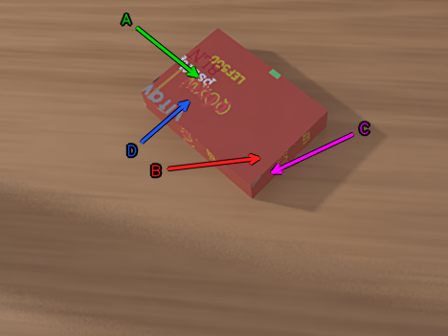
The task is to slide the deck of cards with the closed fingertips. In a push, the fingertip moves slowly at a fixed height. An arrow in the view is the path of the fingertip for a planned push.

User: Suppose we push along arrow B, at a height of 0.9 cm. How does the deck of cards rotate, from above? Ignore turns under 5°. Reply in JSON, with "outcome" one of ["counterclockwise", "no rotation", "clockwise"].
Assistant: {"outcome": "counterclockwise"}
